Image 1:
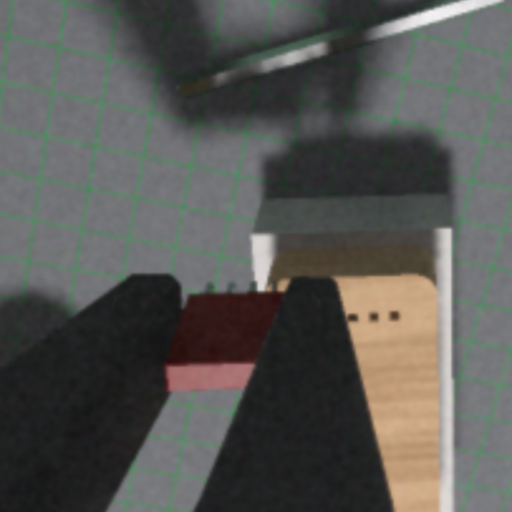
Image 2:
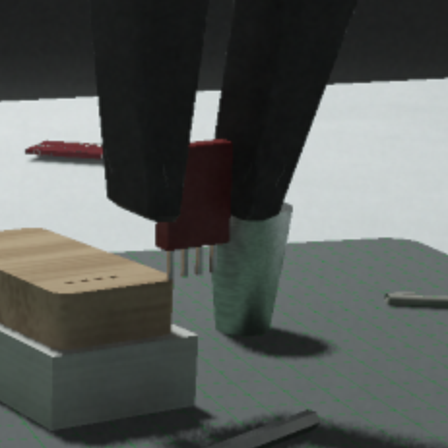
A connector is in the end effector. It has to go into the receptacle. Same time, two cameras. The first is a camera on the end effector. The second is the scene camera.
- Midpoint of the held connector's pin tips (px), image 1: (243, 284)
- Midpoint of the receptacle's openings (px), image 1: (363, 317)
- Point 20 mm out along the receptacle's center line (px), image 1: (359, 383)
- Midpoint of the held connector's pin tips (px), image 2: (191, 275)
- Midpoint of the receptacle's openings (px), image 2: (92, 279)
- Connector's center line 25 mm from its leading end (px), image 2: (194, 154)
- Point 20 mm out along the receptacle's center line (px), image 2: (94, 183)
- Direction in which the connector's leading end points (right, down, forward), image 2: [0.02, 0.94, 0.33]
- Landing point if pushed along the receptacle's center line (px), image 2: (191, 276)
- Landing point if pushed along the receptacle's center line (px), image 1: (243, 283)
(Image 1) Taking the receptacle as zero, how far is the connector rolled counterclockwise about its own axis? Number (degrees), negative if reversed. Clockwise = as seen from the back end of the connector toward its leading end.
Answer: -1
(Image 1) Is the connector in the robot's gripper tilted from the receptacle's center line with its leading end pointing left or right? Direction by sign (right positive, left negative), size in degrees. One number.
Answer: -1
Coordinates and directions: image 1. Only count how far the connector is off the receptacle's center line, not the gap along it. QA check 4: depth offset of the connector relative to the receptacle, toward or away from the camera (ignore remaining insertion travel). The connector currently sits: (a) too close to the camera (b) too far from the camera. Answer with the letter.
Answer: a
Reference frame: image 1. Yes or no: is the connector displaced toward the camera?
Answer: Yes
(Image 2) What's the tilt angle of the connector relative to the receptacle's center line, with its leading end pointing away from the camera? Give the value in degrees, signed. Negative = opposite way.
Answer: 1
